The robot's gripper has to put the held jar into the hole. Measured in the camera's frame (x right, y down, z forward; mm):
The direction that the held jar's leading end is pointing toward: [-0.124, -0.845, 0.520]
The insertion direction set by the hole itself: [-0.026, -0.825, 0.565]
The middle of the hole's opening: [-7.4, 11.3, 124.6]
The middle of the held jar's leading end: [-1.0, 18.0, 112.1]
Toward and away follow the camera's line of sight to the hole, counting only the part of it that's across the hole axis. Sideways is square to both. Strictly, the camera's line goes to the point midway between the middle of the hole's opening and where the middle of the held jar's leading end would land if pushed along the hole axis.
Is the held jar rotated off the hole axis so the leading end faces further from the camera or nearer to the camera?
nearer
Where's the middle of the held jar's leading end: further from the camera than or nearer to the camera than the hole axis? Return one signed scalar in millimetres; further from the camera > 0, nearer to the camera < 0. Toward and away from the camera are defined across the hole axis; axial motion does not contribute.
-7
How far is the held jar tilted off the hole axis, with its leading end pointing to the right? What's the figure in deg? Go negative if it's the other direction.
-5.7
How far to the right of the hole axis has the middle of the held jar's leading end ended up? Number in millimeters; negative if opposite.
+6
